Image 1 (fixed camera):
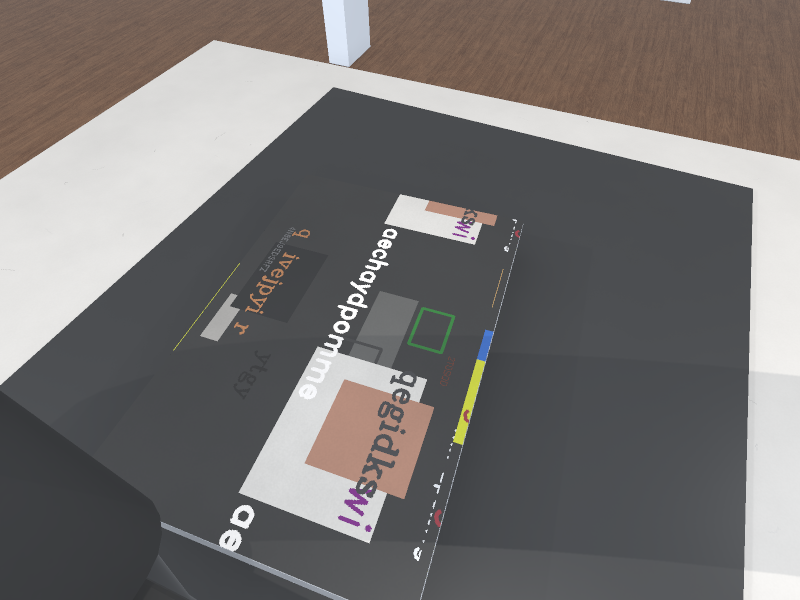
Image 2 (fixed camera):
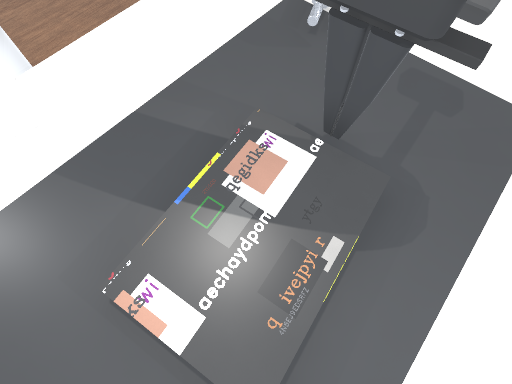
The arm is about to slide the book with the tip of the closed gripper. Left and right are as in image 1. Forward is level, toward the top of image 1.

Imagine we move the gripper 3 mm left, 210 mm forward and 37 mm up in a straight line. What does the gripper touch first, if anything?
The book
